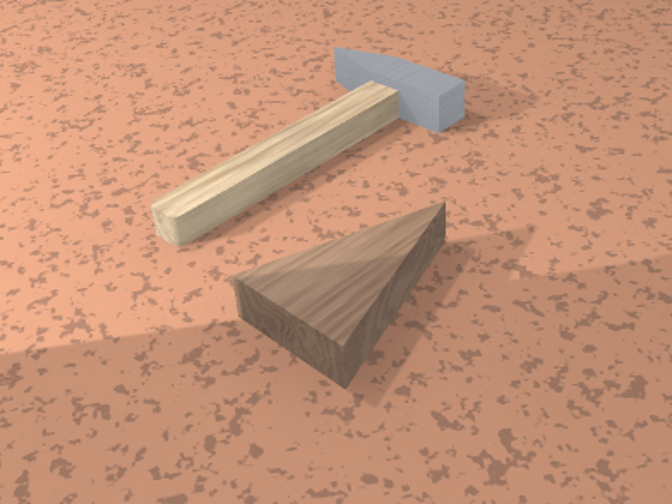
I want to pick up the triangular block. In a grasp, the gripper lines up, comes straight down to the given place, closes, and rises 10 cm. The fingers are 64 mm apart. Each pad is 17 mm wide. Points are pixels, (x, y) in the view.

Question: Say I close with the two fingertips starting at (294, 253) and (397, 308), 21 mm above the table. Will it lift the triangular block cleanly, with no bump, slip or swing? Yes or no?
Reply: Yes
